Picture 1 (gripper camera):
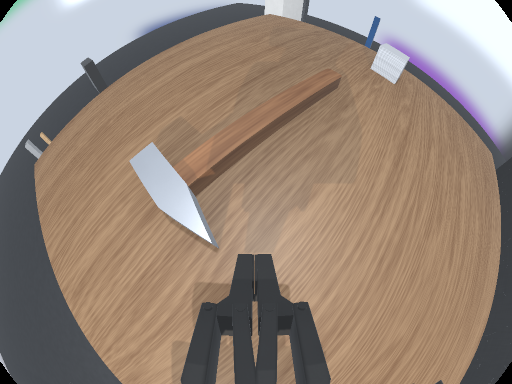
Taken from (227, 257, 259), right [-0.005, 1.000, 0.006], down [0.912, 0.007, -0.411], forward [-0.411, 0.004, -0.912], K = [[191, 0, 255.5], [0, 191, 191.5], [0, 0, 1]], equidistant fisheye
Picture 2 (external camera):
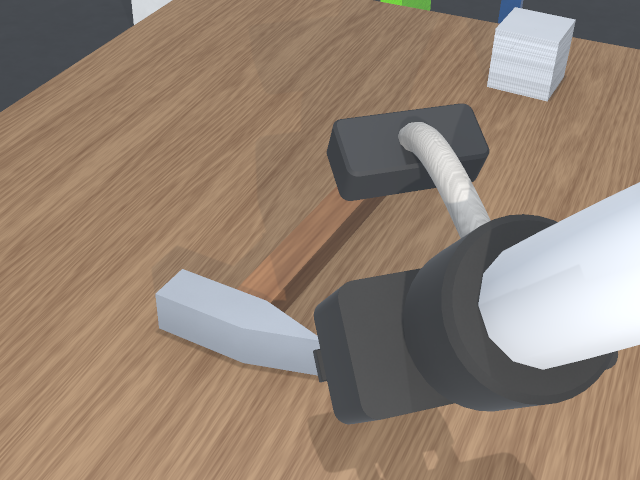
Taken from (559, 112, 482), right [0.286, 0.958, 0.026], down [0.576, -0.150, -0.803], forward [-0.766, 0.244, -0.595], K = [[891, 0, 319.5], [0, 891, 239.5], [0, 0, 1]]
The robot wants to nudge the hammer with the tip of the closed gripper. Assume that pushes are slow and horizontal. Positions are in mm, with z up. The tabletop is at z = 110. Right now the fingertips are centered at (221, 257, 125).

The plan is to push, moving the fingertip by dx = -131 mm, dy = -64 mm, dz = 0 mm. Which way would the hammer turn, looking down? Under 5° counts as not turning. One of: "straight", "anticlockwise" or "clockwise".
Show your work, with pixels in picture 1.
The push goes from (254, 264) to (192, 122).
In picture 1, it goes mostly up.
The center of mass is at (184, 175).
The push's line passes right of the center of mass.
Pushing up, right of the center of mass, turns it counterclockwise.
Answer: anticlockwise
